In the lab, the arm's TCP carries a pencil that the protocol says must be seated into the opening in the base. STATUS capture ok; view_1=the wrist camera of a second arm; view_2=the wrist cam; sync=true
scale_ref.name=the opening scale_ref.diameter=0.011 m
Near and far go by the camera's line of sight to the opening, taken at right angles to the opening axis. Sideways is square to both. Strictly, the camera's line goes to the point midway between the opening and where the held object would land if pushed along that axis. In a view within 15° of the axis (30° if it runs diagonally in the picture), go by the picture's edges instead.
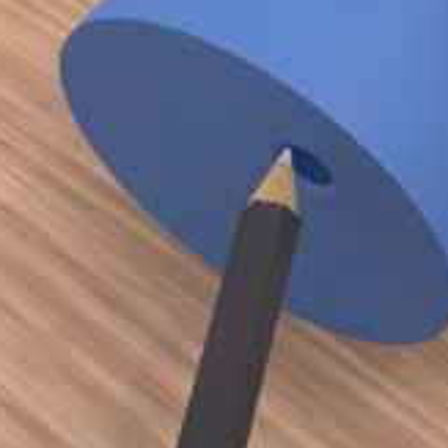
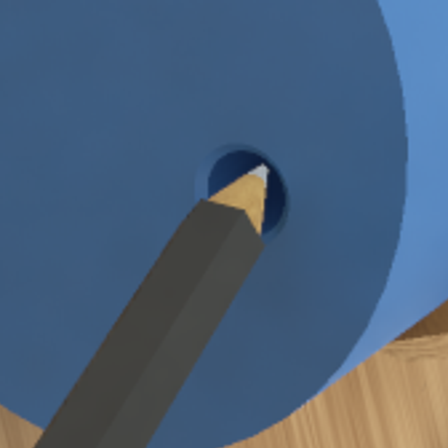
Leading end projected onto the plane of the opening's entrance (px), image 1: [289, 148]
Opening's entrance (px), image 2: [240, 196]
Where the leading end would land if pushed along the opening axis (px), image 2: [264, 168]

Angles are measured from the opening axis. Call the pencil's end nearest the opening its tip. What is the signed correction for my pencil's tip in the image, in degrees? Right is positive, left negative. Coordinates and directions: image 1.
19°

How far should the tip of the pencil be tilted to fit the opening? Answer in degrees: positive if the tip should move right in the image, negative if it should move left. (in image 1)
+19°
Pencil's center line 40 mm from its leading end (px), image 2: [128, 385]
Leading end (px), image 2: [263, 168]
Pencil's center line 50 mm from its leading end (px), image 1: [219, 416]

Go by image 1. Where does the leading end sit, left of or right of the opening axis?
Left

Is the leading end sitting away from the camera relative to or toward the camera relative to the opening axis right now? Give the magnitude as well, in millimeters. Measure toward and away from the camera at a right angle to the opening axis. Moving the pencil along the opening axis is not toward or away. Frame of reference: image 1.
Toward, 3 mm

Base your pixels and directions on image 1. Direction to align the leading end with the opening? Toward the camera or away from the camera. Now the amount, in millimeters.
Away, 3 mm
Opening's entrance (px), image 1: [303, 169]

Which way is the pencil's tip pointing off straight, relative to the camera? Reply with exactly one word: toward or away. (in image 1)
away

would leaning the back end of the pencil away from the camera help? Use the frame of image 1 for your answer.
yes
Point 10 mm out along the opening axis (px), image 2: [198, 217]
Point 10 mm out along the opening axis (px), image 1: [272, 210]
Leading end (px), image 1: [288, 150]

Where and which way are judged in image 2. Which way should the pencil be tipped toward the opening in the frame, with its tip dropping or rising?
dropping

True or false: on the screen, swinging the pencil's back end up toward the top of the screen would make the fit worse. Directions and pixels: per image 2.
False

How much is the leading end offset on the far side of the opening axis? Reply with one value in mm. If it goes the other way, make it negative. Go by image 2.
-5

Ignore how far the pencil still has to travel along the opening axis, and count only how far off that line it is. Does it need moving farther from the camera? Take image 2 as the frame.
Yes.
